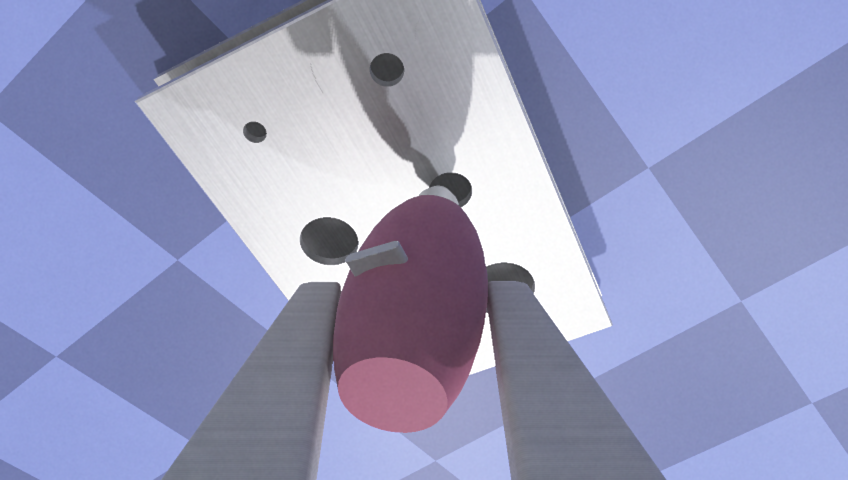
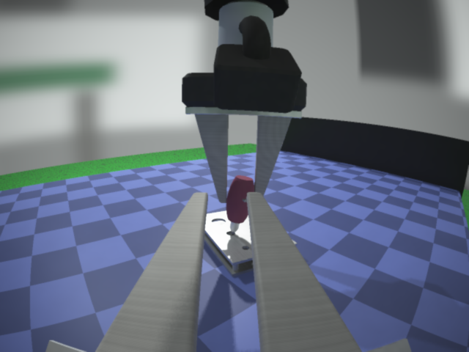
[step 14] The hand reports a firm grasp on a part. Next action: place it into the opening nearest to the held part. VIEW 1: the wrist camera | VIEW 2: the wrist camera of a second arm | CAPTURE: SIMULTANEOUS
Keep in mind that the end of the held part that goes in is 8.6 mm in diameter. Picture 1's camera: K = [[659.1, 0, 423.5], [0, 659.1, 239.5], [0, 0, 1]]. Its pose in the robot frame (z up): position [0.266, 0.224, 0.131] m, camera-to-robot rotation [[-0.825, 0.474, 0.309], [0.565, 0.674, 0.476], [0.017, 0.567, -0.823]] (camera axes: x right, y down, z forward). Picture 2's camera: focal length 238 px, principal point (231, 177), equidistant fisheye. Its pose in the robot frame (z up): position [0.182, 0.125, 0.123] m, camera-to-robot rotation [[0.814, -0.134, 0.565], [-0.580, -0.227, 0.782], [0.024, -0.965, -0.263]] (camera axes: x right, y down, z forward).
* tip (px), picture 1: (439, 197)
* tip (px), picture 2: (233, 230)
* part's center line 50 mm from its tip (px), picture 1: (394, 387)
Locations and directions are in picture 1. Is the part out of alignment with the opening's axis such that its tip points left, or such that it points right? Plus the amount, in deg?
right, 9°
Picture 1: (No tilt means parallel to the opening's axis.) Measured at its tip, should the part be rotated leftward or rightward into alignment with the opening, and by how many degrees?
Leftward, 9°
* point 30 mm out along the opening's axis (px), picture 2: (231, 203)
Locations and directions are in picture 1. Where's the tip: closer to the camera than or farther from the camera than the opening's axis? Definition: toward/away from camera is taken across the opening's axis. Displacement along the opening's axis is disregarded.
closer
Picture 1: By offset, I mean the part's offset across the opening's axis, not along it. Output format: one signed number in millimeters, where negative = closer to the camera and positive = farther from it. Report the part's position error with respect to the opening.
-0.7
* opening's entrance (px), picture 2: (230, 233)
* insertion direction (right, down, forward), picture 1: [-0.02, -0.57, 0.82]
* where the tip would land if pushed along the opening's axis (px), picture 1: (438, 189)
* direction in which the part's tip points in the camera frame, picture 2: [-0.18, 0.96, 0.23]
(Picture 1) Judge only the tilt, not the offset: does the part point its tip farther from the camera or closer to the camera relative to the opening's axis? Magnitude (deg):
closer, 1°
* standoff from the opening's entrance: 3.0 mm
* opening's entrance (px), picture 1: (450, 191)
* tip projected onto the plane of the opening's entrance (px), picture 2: (233, 233)
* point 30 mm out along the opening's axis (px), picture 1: (459, 282)
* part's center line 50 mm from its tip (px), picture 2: (244, 179)
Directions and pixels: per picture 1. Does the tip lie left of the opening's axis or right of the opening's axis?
left
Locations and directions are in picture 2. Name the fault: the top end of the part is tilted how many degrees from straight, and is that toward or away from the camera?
2 degrees away from the camera
